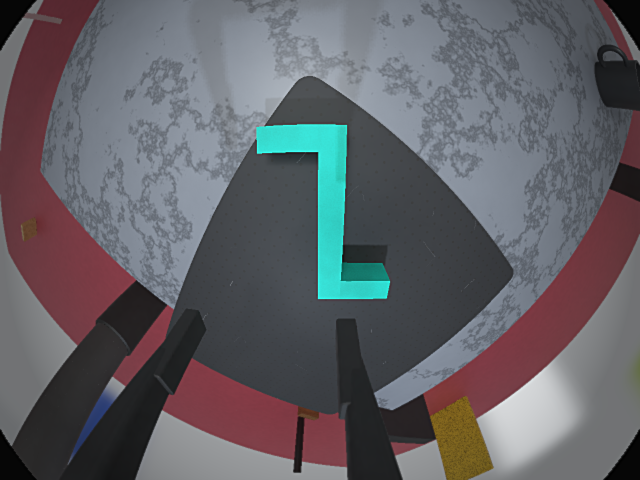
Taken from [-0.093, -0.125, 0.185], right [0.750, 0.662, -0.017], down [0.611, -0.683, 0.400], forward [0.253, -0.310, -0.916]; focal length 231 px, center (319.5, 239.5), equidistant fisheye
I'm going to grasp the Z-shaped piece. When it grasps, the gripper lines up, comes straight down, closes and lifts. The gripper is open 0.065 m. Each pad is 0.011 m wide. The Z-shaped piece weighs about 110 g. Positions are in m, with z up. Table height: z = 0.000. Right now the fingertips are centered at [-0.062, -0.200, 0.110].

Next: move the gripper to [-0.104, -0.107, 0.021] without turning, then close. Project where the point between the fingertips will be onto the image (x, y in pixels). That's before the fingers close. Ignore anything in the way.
[327, 115]

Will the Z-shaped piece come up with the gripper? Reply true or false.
false

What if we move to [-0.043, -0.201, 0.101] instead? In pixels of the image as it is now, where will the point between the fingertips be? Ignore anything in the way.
[296, 332]

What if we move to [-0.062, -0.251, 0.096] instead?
[227, 348]

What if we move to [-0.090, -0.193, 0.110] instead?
[221, 283]

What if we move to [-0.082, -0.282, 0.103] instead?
[183, 356]
